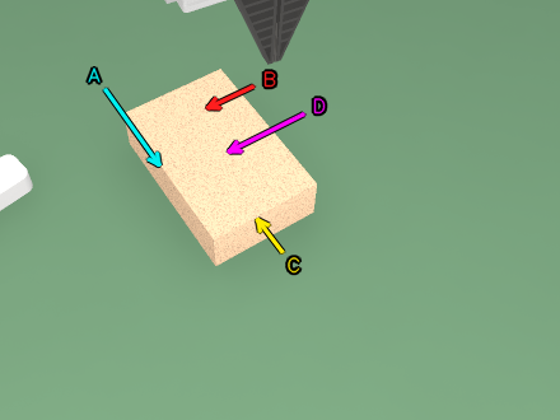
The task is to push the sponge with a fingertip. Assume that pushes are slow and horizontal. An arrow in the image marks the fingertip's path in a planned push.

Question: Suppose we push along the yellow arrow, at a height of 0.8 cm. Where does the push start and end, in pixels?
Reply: From [282, 251] to [258, 220]

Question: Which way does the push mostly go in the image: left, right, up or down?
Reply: up

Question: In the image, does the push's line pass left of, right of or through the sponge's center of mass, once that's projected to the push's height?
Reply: Through it

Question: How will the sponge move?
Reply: It slides along with almost no turn.
